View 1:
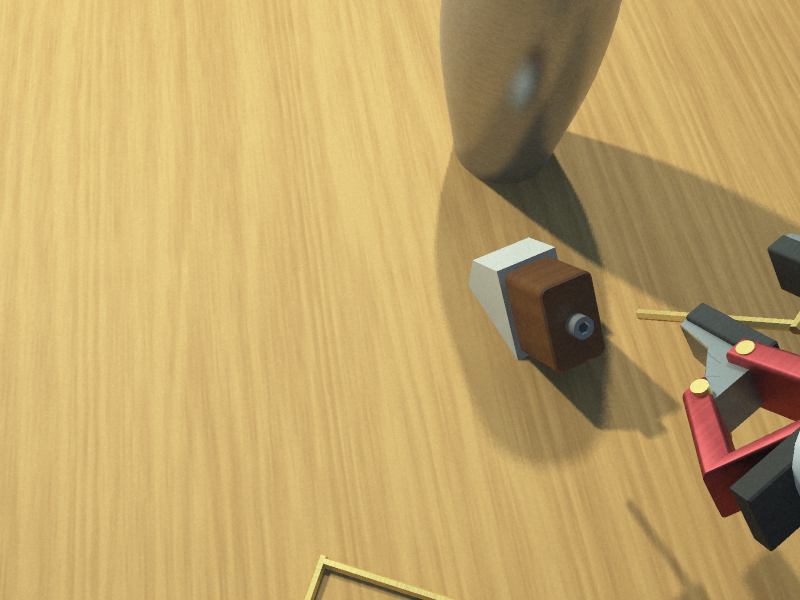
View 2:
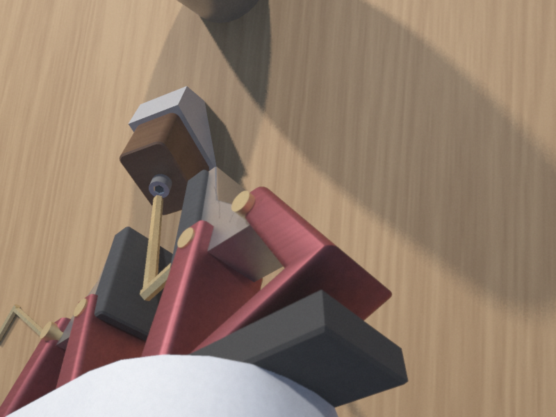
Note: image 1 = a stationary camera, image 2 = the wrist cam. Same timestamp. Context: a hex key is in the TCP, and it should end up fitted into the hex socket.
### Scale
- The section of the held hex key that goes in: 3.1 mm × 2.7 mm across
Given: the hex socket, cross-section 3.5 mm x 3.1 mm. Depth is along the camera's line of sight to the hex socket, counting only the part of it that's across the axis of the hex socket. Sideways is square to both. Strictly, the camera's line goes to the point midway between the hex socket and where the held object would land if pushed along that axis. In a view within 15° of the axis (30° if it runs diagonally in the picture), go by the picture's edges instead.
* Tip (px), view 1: [638, 314]
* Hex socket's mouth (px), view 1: [584, 328]
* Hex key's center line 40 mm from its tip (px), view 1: [762, 323]
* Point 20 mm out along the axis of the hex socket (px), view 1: [622, 347]
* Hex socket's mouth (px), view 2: [158, 189]
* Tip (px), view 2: [158, 199]
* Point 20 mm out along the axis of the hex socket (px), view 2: [143, 225]
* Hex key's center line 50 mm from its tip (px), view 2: [149, 293]
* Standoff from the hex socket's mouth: 17.6 mm
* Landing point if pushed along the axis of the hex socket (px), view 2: [170, 168]
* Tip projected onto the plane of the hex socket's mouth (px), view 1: [603, 299]

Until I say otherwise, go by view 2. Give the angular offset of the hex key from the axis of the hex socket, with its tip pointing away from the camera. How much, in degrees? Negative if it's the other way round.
+16

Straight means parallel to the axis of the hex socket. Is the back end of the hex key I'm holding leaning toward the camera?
Yes.

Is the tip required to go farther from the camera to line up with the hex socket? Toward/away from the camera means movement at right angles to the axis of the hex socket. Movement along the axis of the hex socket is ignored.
Yes

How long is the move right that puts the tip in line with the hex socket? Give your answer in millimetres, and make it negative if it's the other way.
-1.0

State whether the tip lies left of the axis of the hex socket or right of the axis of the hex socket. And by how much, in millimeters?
Right, 1.0 mm

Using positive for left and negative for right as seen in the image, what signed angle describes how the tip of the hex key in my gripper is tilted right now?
7°

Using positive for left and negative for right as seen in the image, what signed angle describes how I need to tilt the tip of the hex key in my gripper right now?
-7°

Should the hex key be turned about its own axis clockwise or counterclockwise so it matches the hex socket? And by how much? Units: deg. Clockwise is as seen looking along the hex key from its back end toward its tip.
Clockwise, 18 degrees

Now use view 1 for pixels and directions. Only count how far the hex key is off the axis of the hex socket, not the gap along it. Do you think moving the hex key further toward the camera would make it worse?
No
